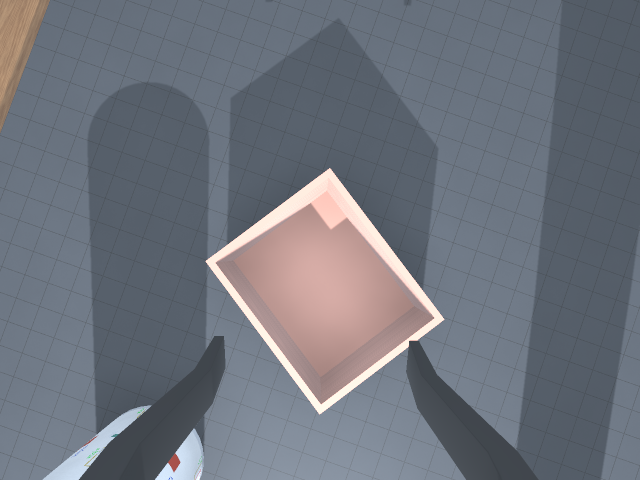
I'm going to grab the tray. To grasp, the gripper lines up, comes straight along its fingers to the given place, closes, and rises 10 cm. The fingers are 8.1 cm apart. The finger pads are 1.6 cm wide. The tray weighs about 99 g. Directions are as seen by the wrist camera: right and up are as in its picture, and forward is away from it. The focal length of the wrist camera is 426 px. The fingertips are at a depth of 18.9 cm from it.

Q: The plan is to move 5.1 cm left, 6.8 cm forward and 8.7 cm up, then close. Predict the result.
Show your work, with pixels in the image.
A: Open fingertips: (165, 178) and (300, 182)
Their height above the table: 4.4 cm
Way in: a finger hits the tray at (299, 199).
Answer: A finger hits the tray on the way in.

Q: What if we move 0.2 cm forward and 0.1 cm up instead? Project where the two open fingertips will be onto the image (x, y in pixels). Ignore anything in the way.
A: (225, 349) and (406, 353)

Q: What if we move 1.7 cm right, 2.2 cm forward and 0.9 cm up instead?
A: (268, 323) and (431, 326)

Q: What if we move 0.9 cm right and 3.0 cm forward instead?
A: (256, 337) and (414, 340)

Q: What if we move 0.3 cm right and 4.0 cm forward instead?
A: (248, 332) and (398, 336)

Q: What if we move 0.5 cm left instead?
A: (213, 352) and (396, 356)

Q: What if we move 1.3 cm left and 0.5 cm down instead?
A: (196, 364) and (378, 368)

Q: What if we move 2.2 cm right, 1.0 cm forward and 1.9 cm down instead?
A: (277, 386) and (450, 391)
